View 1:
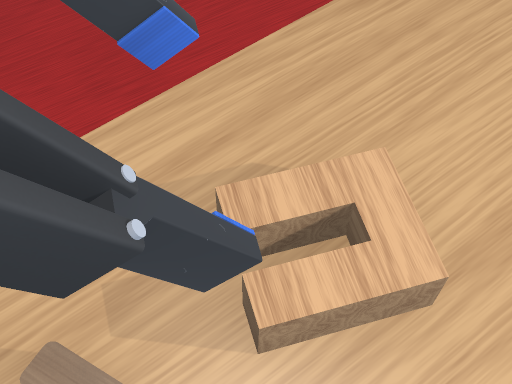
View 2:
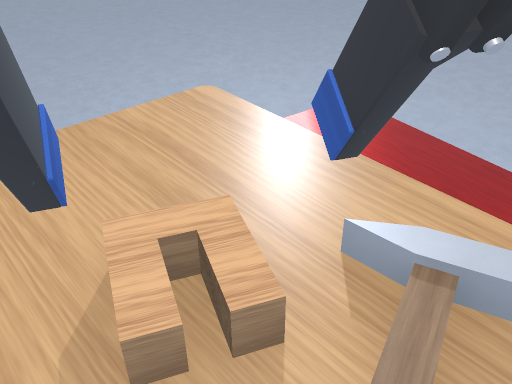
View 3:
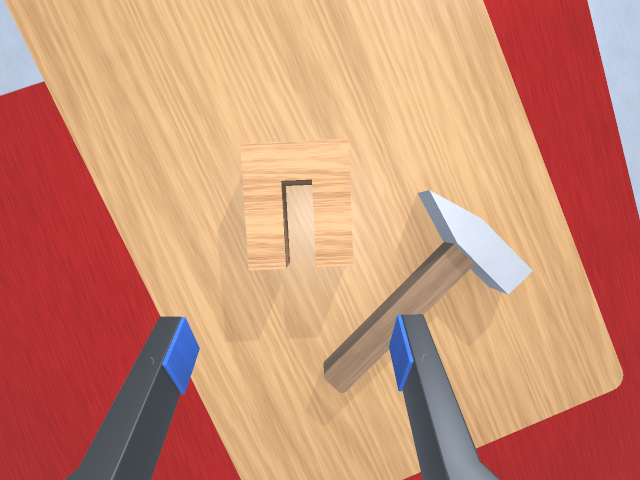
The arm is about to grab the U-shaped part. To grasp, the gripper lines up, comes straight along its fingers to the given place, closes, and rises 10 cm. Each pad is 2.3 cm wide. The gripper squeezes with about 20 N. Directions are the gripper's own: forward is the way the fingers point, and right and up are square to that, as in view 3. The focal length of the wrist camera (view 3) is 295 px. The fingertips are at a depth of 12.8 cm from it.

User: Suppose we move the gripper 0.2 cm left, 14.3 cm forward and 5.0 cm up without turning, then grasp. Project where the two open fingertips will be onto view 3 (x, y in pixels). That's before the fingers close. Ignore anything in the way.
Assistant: (235, 112) and (358, 112)

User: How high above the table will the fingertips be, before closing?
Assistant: 3.9 cm

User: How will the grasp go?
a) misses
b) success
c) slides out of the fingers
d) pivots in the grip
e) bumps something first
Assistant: a

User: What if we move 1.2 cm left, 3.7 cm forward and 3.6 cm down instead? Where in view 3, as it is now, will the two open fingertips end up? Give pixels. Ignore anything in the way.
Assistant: (209, 314) and (351, 312)

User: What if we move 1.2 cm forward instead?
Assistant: (201, 310) and (387, 308)

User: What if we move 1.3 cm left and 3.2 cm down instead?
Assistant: (183, 370) and (356, 368)

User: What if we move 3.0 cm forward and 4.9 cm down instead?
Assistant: (230, 336) and (370, 335)
